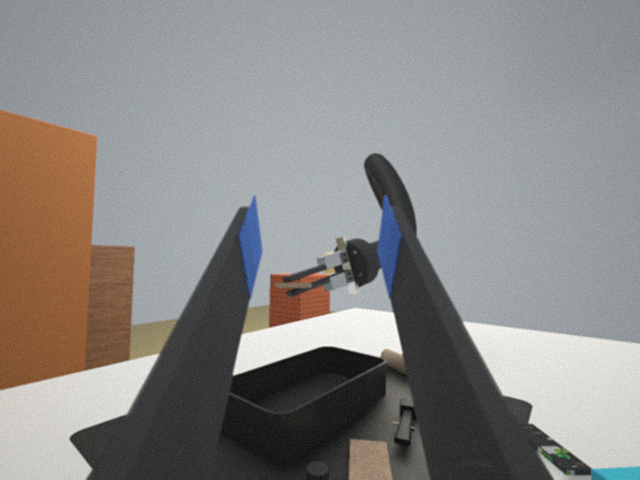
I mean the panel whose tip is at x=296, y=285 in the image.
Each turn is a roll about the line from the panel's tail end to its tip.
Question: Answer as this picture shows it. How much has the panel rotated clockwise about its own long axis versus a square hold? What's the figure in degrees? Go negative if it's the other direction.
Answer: 16

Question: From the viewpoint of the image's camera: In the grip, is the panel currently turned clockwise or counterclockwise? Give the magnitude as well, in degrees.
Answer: 16° clockwise

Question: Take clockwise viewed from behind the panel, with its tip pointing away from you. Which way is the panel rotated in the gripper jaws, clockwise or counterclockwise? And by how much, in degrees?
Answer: 16° counterclockwise

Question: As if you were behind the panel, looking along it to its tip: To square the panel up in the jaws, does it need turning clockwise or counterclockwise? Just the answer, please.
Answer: clockwise
